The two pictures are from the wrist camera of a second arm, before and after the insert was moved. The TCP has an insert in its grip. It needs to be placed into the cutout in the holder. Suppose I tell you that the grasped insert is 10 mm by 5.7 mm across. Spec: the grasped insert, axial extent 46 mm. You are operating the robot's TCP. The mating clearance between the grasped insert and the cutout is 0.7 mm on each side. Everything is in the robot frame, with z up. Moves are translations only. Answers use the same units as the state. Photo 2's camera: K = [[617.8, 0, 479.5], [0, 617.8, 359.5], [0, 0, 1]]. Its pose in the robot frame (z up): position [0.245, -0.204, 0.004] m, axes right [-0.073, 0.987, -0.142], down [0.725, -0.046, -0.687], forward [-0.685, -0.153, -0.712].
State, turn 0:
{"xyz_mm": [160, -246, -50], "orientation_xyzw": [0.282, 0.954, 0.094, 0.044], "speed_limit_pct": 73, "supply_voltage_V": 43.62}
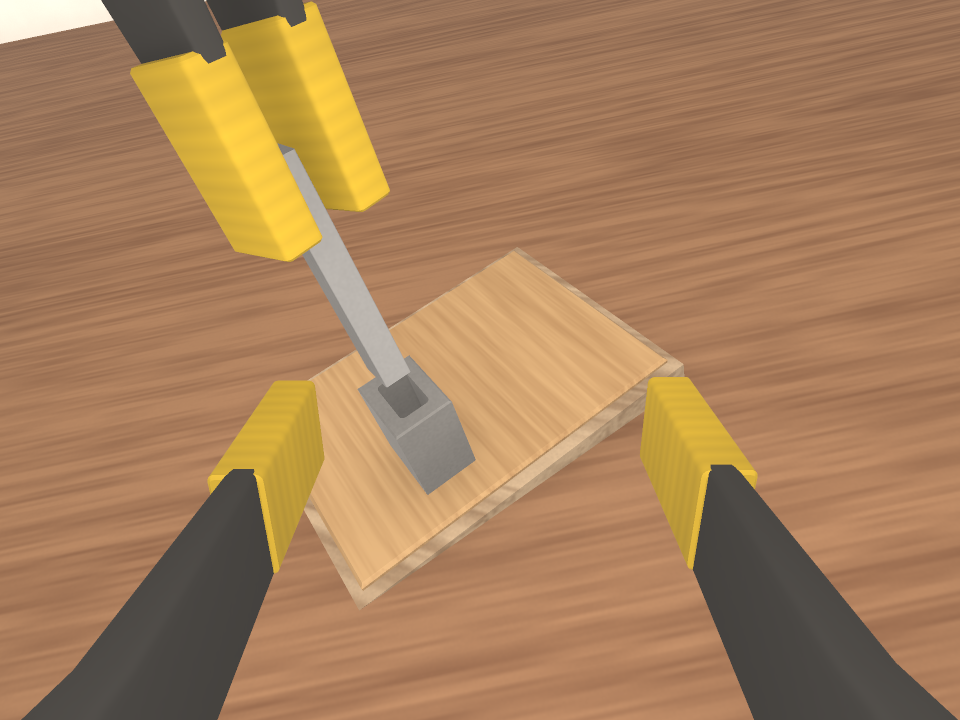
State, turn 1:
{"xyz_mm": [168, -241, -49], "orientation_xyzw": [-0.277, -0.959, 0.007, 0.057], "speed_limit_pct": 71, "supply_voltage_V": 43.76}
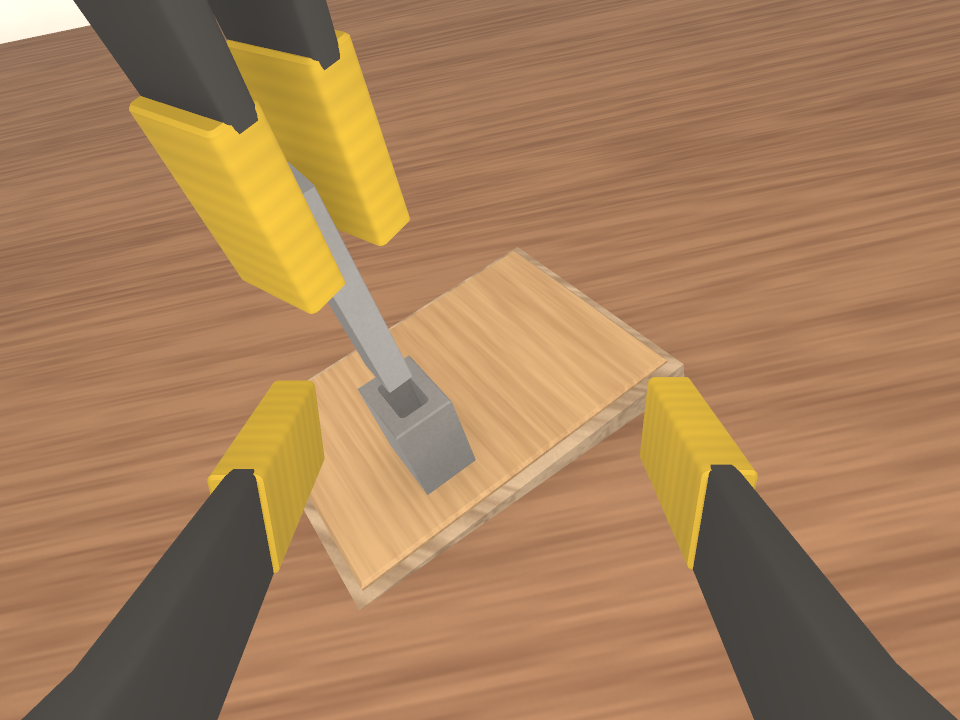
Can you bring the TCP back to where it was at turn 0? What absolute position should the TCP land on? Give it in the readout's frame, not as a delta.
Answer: [160, -246, -50]
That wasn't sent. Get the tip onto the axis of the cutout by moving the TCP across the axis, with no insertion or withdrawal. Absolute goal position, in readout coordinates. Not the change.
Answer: [168, -241, -49]
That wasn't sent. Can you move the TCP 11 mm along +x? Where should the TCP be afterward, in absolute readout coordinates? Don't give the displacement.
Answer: [179, -241, -49]
